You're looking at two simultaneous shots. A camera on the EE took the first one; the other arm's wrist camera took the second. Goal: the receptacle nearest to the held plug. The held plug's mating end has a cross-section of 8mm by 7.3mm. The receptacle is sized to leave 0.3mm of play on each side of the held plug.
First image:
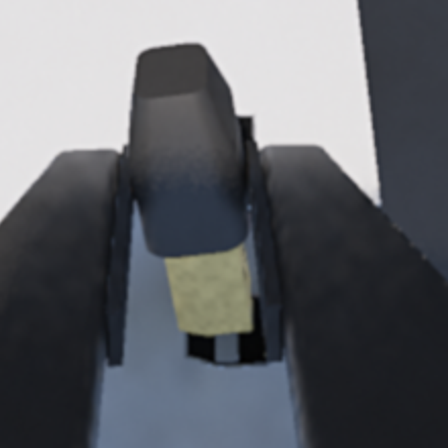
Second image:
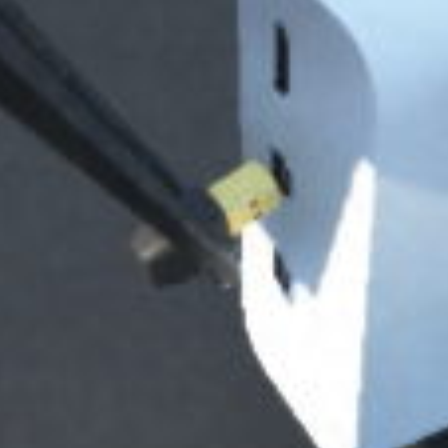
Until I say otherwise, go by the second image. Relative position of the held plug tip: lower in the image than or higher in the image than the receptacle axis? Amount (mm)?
Lower, 1.0 mm

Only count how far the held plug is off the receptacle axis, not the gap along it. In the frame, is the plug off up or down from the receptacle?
down

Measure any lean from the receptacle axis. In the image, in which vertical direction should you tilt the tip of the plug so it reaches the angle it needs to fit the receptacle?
Down

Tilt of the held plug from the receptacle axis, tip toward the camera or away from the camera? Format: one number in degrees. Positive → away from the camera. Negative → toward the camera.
-4
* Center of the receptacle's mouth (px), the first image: (226, 330)
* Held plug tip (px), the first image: (215, 309)
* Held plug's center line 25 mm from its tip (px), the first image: (177, 106)
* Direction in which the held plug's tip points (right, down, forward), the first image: [0.14, 0.84, 0.52]
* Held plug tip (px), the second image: (269, 183)
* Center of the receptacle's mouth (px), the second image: (281, 173)
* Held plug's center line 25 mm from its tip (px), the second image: (160, 254)
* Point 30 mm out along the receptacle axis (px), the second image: (136, 223)
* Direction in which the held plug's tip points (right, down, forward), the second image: [0.81, -0.54, 0.25]
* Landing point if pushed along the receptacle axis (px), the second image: (283, 178)
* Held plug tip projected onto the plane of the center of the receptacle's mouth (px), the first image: (216, 328)

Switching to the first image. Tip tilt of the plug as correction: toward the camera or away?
As correction, the tip should be tilted 12° away from the camera.
